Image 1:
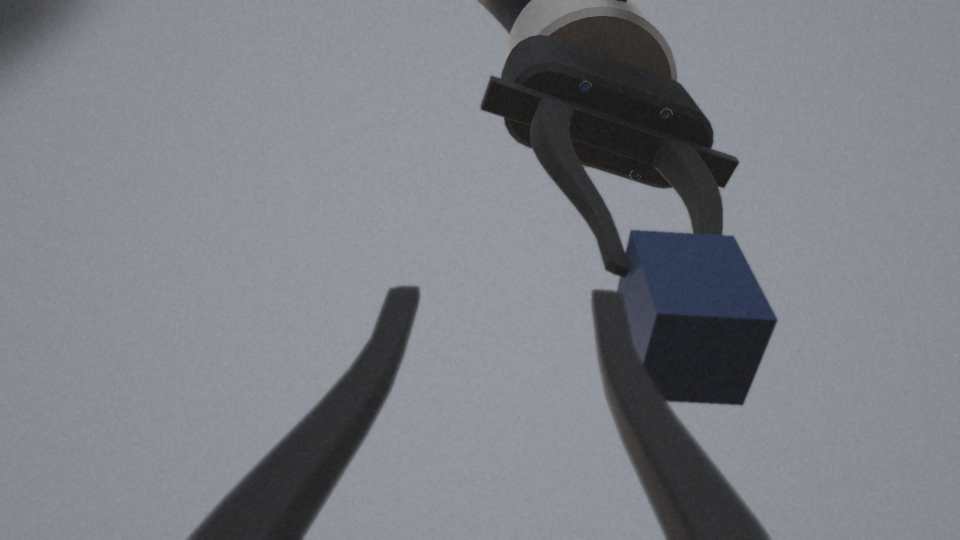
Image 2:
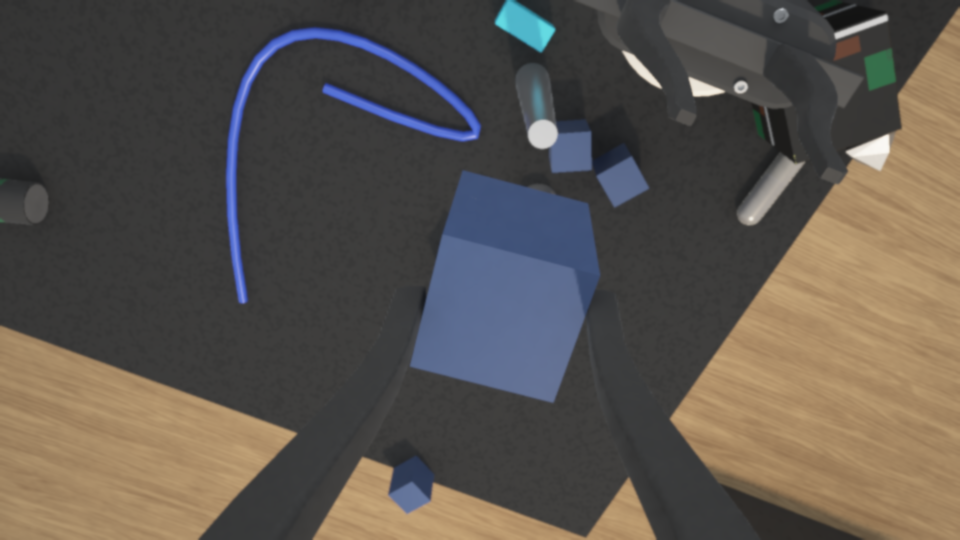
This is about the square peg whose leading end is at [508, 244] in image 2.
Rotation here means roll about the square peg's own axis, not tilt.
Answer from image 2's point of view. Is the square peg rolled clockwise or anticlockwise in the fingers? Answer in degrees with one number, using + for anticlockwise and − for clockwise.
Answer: -15
